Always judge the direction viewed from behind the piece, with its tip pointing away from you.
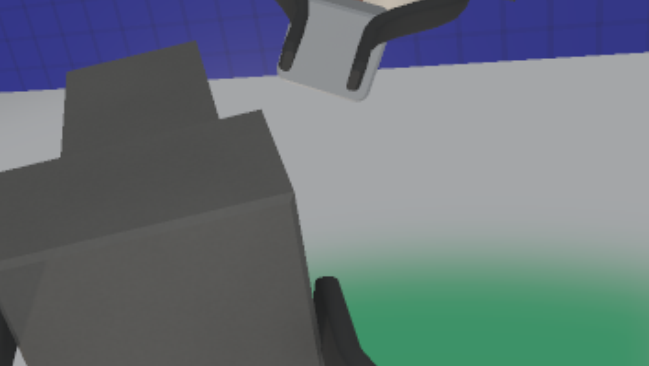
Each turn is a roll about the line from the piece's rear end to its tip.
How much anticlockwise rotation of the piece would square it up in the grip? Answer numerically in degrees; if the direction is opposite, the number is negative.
-13
